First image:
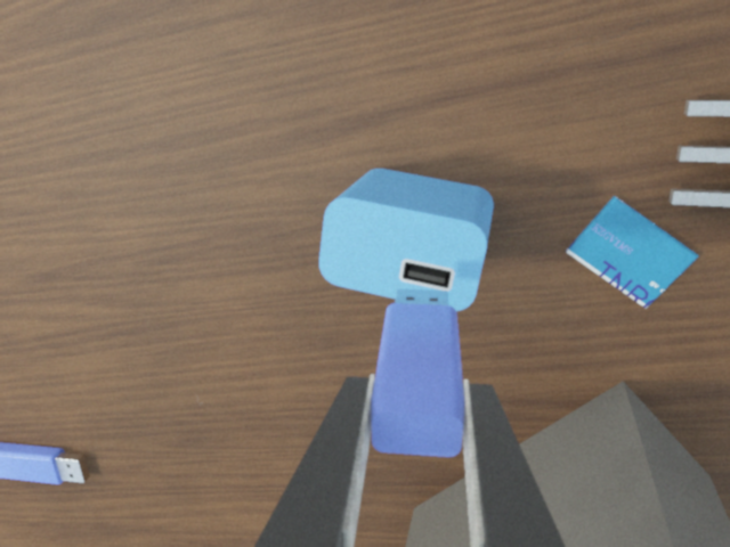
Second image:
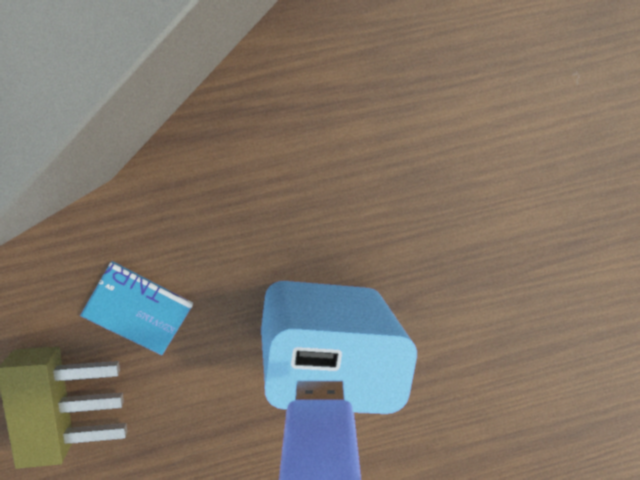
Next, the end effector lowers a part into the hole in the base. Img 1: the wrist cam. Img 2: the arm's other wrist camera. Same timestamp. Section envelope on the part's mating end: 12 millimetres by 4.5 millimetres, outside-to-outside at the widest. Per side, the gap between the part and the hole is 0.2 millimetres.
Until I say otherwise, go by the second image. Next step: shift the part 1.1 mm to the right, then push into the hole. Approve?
No. Tilt the part's back end 7 deg to the right and 3 deg further from the camera, pivoting on its leading end. Turn it 8 deg clockwise, as seen from its back end. Then make that move, and guide it straight in.
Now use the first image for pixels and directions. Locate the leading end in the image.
(422, 298)
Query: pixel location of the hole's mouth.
(426, 275)
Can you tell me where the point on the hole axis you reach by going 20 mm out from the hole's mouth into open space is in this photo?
(414, 305)
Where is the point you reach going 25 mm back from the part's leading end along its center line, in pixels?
(420, 349)
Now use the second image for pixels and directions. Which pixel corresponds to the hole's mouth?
(316, 359)
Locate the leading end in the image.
(320, 388)
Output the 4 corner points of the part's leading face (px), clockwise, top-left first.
(296, 380), (343, 380), (343, 396), (296, 396)
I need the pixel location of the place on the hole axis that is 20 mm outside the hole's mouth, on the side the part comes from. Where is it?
(326, 397)
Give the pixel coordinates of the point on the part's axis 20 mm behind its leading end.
(320, 435)
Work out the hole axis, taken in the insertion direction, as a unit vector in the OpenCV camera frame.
[-0.13, -0.26, 0.96]
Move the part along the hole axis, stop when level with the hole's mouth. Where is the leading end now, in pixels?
(312, 359)
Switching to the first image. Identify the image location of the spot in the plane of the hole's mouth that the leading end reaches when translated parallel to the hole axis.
(430, 275)
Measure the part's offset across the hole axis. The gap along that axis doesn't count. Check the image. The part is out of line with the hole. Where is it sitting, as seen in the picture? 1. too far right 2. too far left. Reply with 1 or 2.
1
